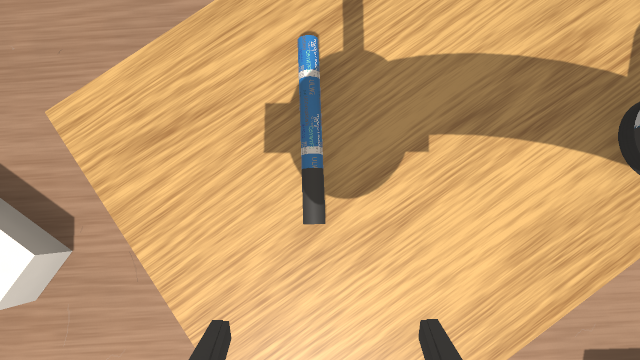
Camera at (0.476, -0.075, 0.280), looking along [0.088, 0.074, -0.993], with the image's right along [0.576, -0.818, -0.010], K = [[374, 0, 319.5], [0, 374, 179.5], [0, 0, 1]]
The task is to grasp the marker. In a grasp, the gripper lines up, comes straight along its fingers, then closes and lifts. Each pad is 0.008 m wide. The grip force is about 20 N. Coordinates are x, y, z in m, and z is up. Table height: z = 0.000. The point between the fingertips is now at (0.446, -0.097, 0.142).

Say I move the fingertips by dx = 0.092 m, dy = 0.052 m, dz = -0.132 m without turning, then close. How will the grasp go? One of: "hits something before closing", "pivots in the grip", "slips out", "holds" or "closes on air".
holds

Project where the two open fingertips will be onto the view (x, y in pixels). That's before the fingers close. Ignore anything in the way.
(293, 131) and (384, 130)
